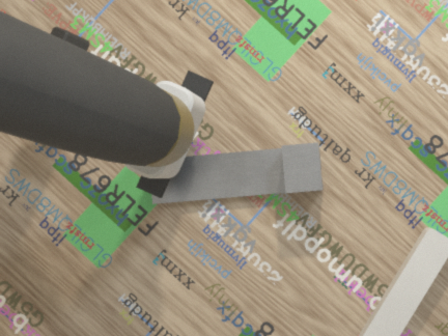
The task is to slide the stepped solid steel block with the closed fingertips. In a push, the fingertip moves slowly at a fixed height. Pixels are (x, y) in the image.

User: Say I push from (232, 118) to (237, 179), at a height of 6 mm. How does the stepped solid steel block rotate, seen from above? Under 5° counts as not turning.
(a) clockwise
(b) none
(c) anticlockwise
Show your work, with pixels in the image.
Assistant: In the image, it goes mostly down.
The center of mass is at (264, 171).
The push's line passes left of the center of mass.
Pushing down, left of the center of mass, turns it counterclockwise.
Answer: c
